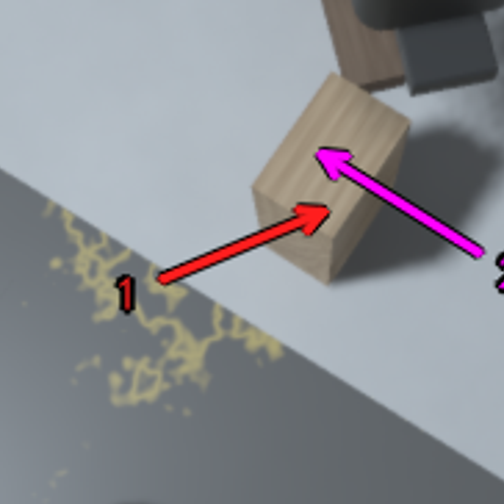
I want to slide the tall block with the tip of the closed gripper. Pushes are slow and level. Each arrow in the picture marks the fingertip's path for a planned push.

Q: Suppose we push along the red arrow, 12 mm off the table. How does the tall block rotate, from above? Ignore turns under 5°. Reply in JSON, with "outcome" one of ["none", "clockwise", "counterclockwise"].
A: {"outcome": "none"}
